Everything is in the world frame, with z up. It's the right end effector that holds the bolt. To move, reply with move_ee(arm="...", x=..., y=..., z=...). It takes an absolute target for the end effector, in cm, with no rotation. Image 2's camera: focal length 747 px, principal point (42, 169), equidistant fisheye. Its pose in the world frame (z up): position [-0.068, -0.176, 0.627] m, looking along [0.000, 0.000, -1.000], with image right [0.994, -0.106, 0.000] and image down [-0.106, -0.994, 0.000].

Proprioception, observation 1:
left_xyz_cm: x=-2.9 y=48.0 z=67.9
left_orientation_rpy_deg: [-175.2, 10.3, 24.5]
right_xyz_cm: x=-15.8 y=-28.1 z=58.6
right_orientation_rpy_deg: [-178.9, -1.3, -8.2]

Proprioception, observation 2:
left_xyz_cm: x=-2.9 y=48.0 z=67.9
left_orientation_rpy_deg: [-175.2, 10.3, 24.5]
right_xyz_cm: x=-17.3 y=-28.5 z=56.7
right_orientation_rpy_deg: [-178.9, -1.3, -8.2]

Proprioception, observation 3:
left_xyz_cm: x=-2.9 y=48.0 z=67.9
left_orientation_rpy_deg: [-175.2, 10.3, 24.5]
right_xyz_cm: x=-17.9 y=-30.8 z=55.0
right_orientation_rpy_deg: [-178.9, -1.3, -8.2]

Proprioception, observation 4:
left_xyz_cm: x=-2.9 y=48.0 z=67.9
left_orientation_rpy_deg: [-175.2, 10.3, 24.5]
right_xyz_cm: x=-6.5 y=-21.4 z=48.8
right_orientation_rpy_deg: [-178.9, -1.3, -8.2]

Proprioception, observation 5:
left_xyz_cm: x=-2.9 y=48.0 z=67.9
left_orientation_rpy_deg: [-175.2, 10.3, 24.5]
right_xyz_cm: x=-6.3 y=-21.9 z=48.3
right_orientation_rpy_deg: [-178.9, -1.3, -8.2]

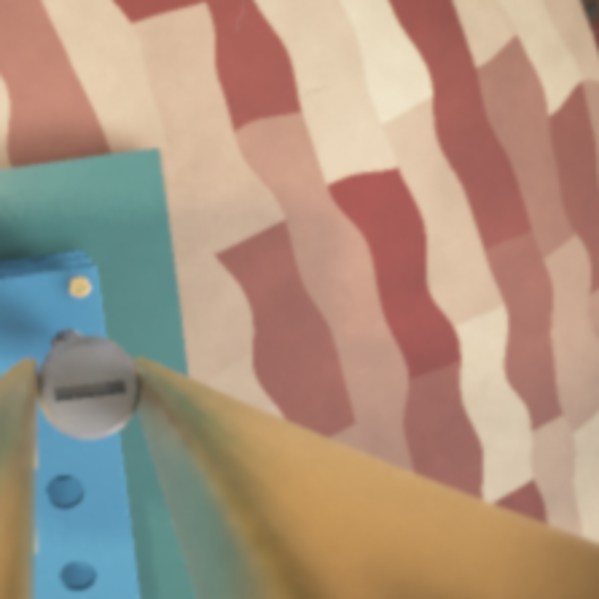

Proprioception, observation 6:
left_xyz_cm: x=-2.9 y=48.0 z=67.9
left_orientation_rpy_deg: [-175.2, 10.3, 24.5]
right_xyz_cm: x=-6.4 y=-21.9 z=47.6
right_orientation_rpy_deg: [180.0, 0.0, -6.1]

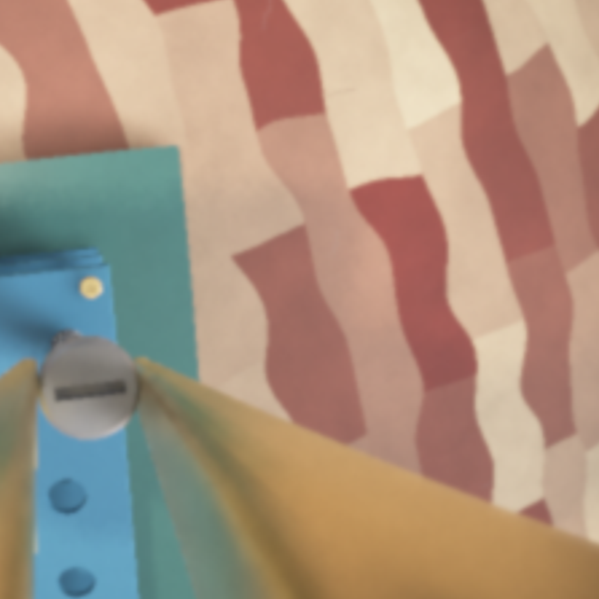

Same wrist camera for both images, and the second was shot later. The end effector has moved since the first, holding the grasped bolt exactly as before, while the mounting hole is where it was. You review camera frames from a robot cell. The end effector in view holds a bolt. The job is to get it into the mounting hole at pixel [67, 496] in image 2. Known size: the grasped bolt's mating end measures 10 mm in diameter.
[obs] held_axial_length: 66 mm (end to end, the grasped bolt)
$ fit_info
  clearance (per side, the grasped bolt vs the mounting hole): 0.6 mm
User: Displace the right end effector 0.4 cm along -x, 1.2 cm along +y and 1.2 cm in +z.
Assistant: move_ee(arm="right", x=-6.8, y=-20.7, z=48.8)
